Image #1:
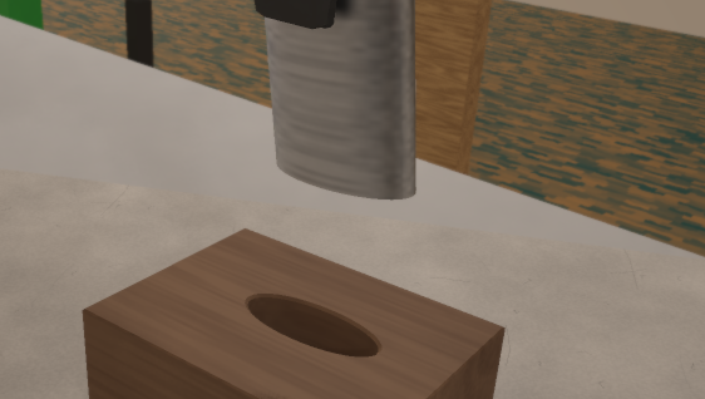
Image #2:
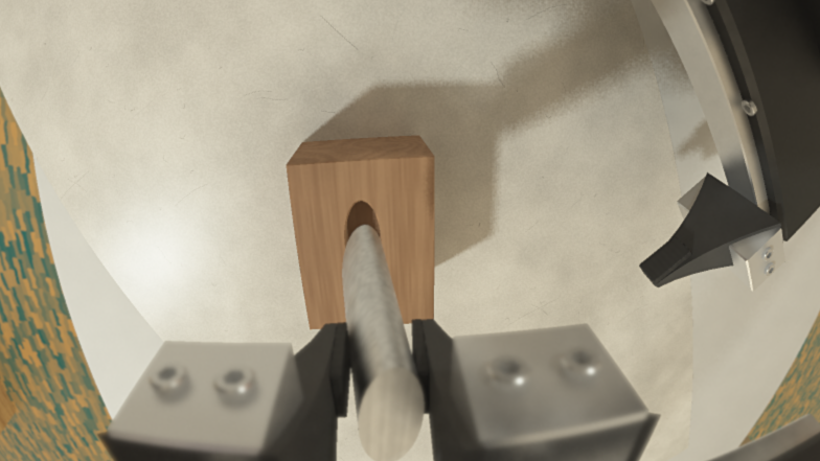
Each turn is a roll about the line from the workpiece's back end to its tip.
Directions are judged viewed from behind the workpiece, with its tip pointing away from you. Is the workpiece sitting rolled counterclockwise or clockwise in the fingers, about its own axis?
clockwise
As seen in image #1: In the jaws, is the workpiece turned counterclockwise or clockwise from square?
clockwise
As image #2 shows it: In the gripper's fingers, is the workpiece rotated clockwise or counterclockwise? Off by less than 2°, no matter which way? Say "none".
clockwise
